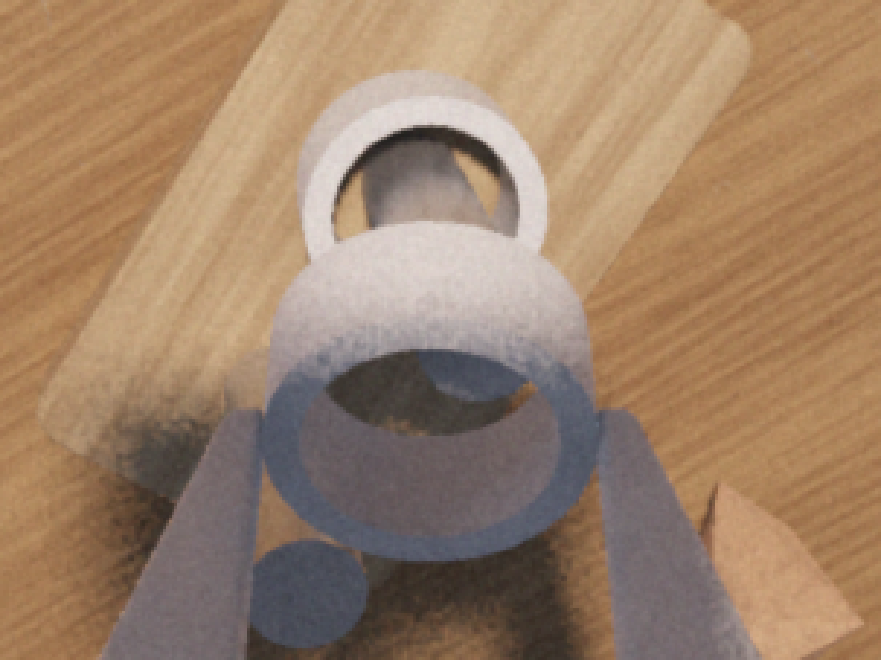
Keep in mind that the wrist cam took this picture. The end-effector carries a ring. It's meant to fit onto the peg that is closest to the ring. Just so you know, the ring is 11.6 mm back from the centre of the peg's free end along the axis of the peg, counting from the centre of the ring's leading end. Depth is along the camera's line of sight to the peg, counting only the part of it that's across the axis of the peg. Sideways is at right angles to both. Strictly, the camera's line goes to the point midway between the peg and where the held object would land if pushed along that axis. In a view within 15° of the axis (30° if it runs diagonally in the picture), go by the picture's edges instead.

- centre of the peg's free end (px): (482, 341)
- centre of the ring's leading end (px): (430, 347)
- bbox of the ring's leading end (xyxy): [272, 219, 589, 461]
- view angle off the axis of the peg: 24.1 degrees
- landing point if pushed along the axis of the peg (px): (414, 304)
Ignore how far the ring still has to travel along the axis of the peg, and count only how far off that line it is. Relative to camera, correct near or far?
Far
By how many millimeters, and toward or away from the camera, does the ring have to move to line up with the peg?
6.7 mm away from the camera.
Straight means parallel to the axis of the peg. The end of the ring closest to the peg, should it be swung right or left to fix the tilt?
It should be swung left.
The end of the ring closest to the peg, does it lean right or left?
It leans right.
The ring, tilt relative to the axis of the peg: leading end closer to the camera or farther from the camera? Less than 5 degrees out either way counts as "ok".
closer
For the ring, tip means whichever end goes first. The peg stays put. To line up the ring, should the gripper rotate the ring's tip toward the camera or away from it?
Rotate the tip 14.6° away from the camera.
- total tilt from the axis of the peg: 20.0 degrees
